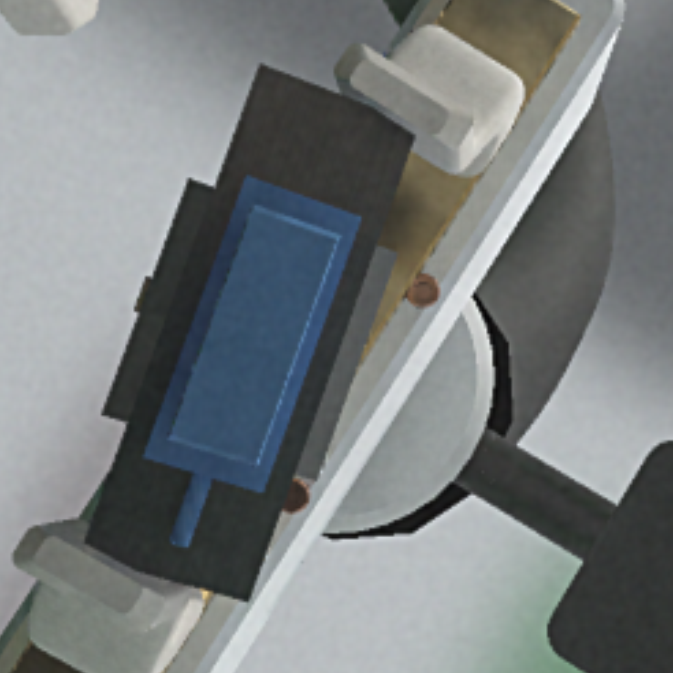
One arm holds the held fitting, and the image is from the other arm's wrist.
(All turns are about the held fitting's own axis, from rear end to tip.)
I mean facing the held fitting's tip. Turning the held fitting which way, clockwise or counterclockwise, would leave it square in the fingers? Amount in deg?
Clockwise, 13°
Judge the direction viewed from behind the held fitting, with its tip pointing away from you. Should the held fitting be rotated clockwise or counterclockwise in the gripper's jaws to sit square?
Counterclockwise
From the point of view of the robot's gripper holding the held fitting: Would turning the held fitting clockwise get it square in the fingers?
No
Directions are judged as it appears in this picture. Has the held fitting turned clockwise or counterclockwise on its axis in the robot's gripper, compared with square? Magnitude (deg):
Counterclockwise, 13°
